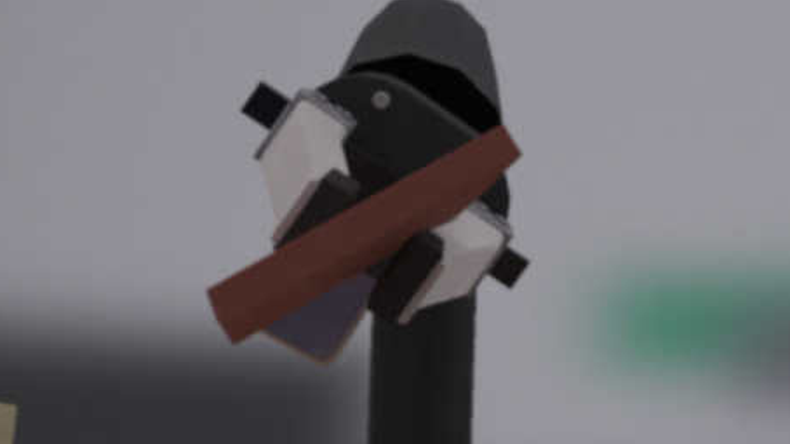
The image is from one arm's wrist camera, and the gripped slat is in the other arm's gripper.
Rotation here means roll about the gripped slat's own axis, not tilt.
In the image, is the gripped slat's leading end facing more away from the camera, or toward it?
Toward
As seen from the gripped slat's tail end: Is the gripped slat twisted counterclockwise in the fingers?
Yes
